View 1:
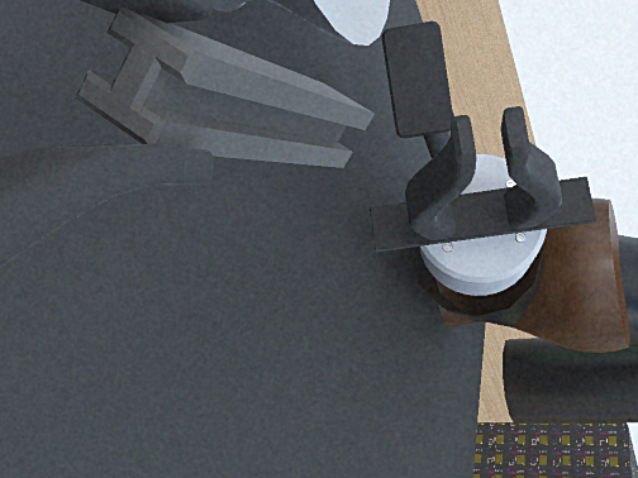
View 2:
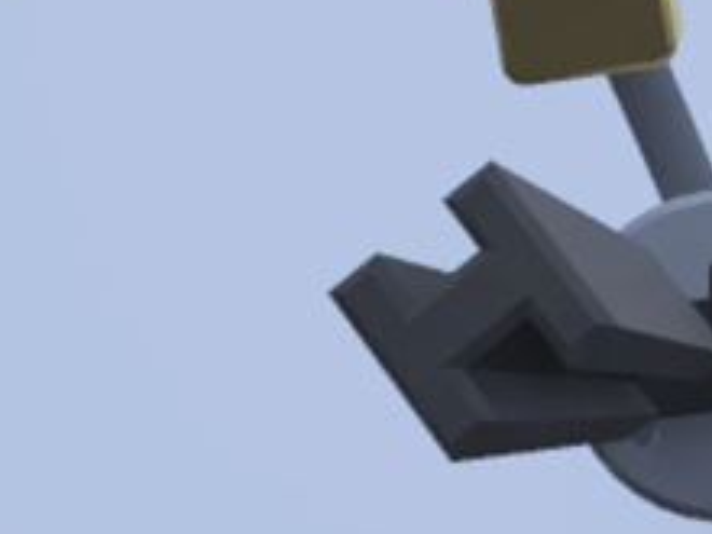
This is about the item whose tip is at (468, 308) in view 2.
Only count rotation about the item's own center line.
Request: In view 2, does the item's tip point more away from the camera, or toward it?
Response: Toward

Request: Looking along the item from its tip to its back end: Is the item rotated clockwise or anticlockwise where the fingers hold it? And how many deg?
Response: Anticlockwise, 31 deg

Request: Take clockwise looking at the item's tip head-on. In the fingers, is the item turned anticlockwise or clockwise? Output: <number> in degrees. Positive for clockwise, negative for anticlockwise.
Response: -31
